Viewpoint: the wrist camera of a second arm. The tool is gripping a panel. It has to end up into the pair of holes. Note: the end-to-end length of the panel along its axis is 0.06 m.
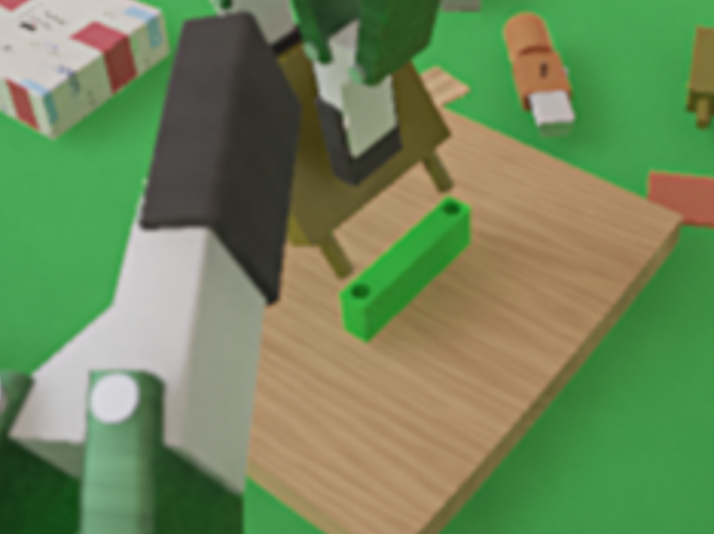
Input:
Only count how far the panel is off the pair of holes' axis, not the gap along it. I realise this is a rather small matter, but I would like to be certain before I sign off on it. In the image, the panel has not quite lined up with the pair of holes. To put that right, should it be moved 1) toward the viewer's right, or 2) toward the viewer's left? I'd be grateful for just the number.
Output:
1

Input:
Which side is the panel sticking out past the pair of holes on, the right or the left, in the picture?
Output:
left

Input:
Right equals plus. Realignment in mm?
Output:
2.2 mm

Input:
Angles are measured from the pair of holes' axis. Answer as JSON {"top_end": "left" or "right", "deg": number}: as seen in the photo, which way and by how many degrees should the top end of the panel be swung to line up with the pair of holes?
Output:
{"top_end": "right", "deg": 25}

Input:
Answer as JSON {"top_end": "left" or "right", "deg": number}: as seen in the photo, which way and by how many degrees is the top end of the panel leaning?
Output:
{"top_end": "left", "deg": 25}

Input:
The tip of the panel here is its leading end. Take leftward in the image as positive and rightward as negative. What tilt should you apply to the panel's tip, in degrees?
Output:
25°

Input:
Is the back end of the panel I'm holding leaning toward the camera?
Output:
No.

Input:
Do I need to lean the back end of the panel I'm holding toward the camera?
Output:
Yes.

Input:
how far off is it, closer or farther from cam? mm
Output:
closer, 2.4 mm

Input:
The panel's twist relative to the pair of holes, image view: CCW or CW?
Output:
CW
